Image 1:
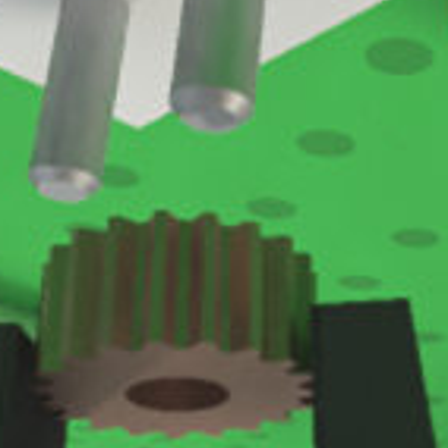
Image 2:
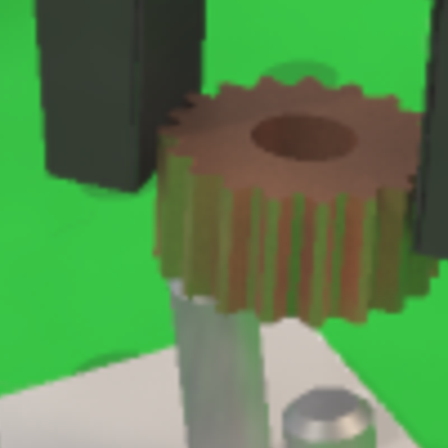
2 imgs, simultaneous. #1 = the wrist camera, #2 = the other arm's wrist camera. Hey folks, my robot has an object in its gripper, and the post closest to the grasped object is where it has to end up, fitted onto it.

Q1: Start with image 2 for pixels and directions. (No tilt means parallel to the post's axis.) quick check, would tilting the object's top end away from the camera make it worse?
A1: yes

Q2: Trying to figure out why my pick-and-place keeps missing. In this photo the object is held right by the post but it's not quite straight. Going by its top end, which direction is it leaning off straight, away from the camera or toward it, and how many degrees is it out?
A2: Away from the camera, 3°

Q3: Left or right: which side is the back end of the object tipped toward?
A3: Right

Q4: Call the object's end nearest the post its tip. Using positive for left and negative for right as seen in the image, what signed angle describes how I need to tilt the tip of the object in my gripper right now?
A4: -8°

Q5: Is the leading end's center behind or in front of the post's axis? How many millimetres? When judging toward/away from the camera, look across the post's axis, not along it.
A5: 1.0 mm in front

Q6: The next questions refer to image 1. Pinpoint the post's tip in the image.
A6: [209, 119]

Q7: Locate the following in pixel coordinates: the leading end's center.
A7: [182, 275]

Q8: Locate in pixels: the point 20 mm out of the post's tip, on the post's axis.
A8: [188, 289]

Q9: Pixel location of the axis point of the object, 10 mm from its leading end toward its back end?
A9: [179, 364]

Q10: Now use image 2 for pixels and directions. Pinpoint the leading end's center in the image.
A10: [296, 259]

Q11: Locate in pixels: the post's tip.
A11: [326, 403]

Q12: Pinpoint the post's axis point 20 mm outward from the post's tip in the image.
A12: [312, 234]

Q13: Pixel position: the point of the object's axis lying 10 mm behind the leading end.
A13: [302, 168]

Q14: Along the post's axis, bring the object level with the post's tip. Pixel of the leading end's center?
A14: [310, 410]

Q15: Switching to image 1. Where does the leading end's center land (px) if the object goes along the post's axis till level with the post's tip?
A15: [201, 125]

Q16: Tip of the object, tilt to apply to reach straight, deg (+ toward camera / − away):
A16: 7°

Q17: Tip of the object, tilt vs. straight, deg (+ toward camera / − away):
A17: -7°
